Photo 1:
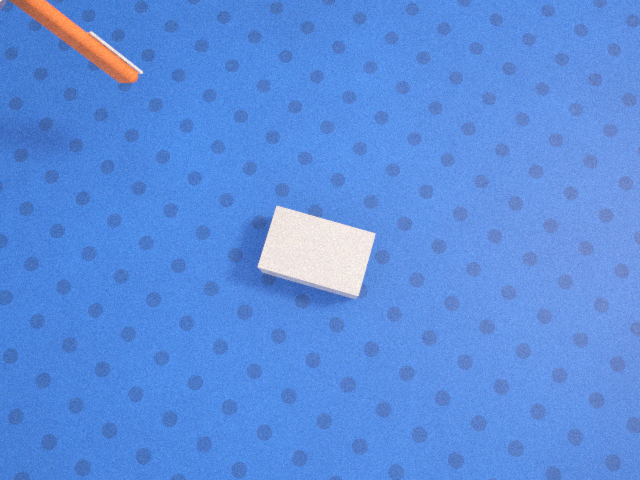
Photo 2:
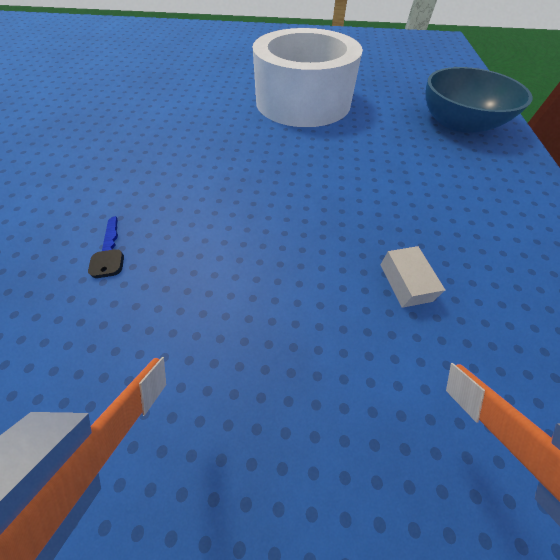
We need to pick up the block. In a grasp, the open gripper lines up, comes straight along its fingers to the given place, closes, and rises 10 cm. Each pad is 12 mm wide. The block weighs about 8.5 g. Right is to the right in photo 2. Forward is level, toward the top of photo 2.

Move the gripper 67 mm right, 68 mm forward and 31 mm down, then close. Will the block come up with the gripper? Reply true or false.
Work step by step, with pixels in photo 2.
Open fingertips: [318, 268] and [492, 271]
Their height above the table: 10 mm
Way in: clear.
The fingers overlap it by 12 mm from their tips.
Width at the pads: 22 mm
Once gripped, the pads press on it head-on.
Weight: about 8.5 g
Center of mass: [410, 276]
The pads can hold that.
Answer: true
